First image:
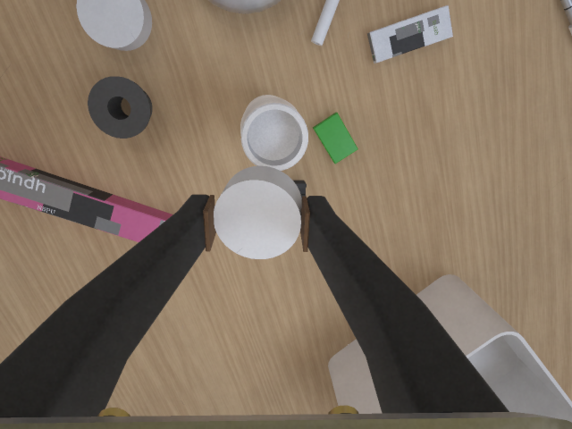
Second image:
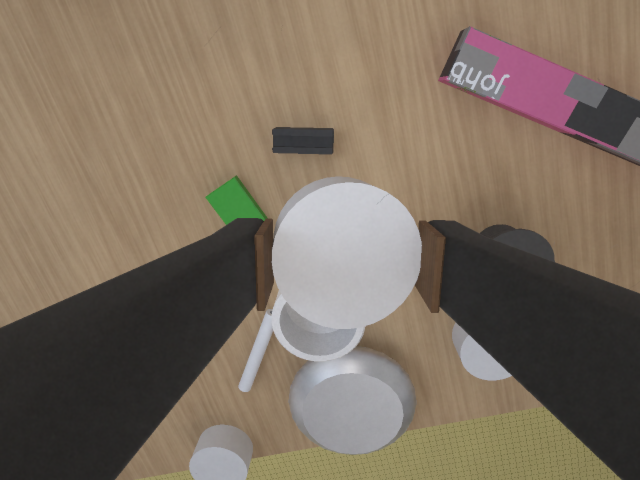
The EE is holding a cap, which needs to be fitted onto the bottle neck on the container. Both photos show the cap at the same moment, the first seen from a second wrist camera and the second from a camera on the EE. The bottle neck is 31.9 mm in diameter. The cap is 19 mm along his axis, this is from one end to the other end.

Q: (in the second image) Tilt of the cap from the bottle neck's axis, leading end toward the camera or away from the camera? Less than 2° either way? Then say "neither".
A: Away
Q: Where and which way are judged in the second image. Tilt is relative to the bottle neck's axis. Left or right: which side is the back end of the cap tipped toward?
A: Right
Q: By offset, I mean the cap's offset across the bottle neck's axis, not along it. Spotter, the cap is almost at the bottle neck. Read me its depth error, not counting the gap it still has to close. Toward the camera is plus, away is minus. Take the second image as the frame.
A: +31.2 mm
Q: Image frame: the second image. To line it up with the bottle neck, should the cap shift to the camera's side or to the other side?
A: the other side
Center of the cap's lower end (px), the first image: [262, 203]
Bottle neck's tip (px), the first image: [275, 138]
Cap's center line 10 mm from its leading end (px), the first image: [259, 212]
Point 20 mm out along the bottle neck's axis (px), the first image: [277, 144]
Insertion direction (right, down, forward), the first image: [-0.08, -0.32, 0.94]
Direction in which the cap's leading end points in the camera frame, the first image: [0.07, -0.43, 0.90]
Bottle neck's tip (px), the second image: [318, 322]
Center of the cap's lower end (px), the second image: [338, 241]
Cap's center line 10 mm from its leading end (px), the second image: [342, 249]
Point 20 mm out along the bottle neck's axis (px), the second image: [314, 358]
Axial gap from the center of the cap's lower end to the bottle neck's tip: 4.5 mm
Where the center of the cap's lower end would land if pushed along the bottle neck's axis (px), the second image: [338, 236]
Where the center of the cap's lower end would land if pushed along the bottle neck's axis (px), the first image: [262, 201]
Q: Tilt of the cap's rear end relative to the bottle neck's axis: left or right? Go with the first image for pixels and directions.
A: Left
